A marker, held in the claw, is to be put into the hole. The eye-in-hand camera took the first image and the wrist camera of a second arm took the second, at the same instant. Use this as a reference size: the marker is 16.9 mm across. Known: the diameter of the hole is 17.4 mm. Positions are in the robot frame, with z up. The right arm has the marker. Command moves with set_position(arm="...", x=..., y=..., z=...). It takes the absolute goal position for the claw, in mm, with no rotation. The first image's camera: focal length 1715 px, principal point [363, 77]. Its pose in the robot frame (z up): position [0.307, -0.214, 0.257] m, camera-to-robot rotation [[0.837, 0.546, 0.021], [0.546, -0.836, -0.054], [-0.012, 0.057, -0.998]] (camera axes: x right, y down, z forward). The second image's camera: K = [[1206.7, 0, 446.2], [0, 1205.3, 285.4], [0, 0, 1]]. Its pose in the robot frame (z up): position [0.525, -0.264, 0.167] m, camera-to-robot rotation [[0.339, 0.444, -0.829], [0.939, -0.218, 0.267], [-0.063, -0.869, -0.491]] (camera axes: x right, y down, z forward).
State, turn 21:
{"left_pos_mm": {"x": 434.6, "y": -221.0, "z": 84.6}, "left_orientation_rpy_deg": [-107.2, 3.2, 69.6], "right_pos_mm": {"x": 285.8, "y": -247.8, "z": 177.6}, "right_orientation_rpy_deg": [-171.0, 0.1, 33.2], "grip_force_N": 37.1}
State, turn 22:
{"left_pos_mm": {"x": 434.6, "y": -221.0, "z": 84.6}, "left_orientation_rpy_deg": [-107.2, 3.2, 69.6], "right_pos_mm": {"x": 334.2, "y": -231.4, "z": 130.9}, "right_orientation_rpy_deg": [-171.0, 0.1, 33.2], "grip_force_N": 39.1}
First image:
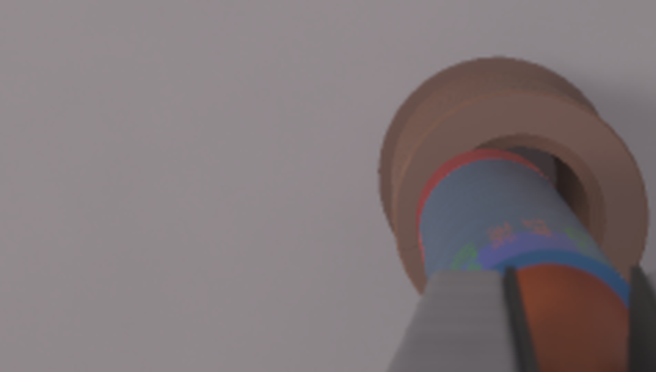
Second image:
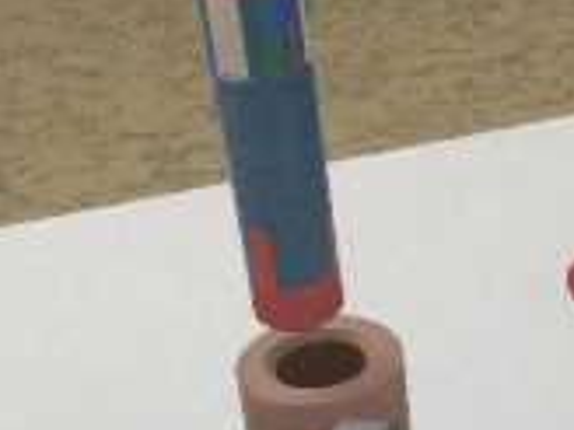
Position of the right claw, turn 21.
{"x": 285.8, "y": -247.8, "z": 177.6}
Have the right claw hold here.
set_position(arm="right", x=334.2, y=-231.4, z=130.9)
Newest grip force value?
39.1 N
